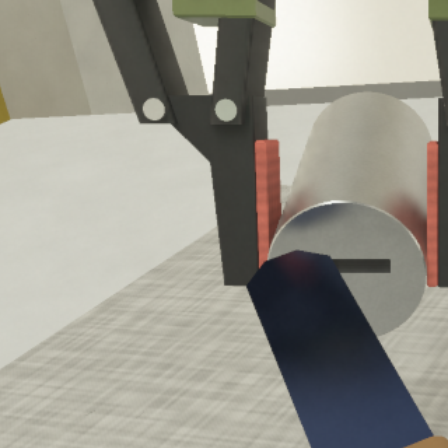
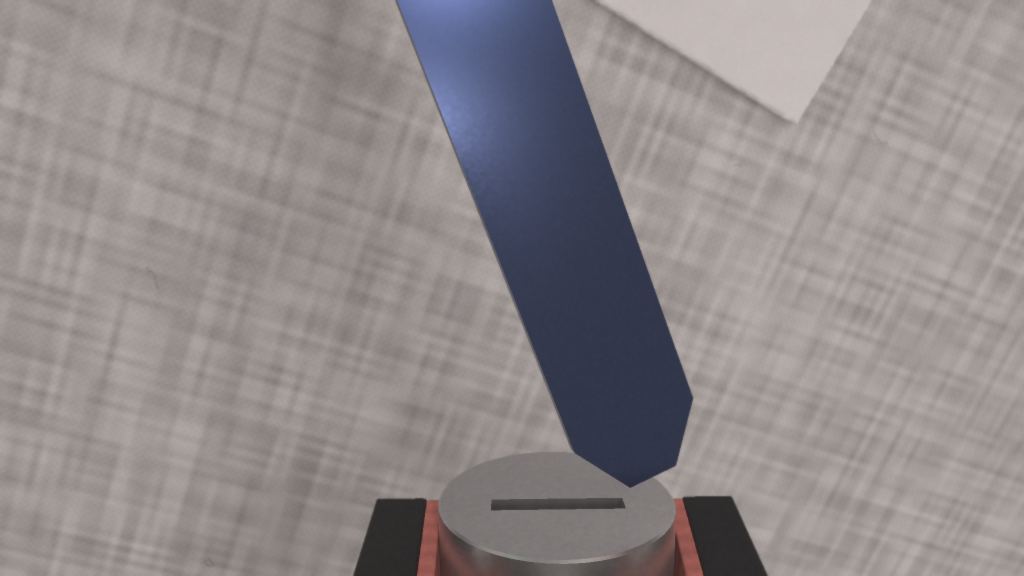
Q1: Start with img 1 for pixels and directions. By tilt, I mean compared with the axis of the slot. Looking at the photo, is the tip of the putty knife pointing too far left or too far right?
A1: It's pointing too far left.
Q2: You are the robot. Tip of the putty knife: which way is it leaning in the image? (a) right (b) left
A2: b
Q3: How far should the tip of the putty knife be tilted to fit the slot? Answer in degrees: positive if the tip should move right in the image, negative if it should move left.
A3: +19°
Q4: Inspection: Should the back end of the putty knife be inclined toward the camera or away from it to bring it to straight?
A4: The back end should be inclined 6° away from the camera.
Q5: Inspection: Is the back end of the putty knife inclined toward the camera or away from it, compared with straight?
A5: The back end is inclined 6° toward the camera.
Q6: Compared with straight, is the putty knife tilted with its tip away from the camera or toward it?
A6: It's tilted with its tip away from the camera.
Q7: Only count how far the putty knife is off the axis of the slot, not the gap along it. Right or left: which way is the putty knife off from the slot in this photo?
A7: It's off to the left.
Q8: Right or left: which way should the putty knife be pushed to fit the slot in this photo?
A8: It should be pushed to the right.
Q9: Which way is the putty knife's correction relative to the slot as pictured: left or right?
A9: Right
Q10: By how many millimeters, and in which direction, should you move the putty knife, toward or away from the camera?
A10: 2 mm away from the camera
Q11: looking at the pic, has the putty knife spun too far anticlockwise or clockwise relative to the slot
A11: anticlockwise
